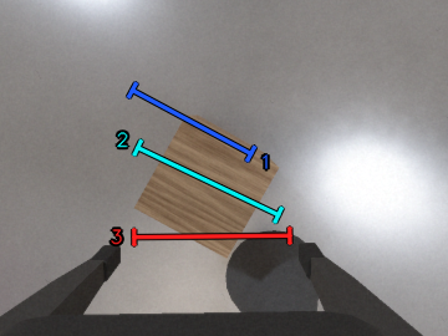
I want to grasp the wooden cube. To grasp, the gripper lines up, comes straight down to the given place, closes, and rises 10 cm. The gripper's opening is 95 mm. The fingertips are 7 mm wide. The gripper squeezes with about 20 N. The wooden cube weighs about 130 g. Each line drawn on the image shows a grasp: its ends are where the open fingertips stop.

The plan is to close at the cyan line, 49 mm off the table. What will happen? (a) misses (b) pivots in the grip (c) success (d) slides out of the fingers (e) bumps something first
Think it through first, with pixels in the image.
Open fingertips: (137, 147) and (278, 214)
Way in: clear.
The fingers overlap it by 11 mm from their tips.
Width at the pads: 60 mm
Once gripped, the pads press on it head-on.
Weight: about 130 g
Center of mass: (210, 175), 1 mm horizontally from the middle of where it's gripped
The pads can hold that.
Answer: c
